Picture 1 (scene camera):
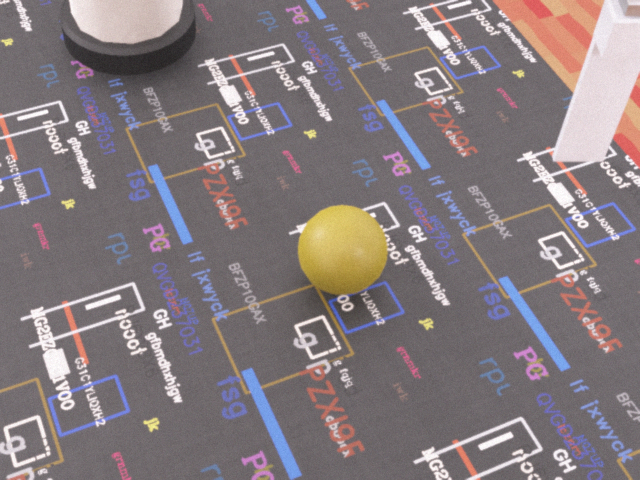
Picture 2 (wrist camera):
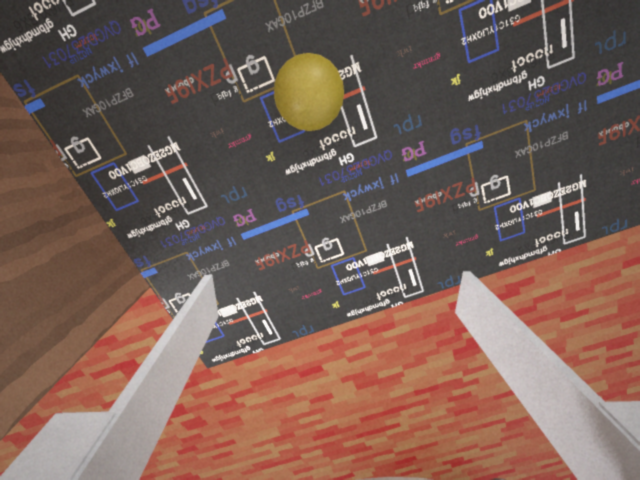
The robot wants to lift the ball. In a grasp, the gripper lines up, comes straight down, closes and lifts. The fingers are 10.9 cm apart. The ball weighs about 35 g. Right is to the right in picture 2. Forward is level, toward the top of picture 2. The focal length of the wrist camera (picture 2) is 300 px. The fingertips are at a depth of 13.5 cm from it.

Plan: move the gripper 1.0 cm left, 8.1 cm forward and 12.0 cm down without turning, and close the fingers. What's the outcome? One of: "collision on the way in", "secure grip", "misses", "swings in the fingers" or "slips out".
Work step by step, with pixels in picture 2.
Open fingertips: (238, 107) and (389, 107)
Their height above the table: 2.0 cm
Way in: clear.
The fingers overlap it by 2.9 cm from their tips.
Width at the pads: 4.8 cm
Once gripped, the pads press on it head-on.
Weight: about 35 g
Center of mass: (309, 93), 0.9 cm horizontally from the middle of where it's gripped
The pads can hold that.
Answer: secure grip
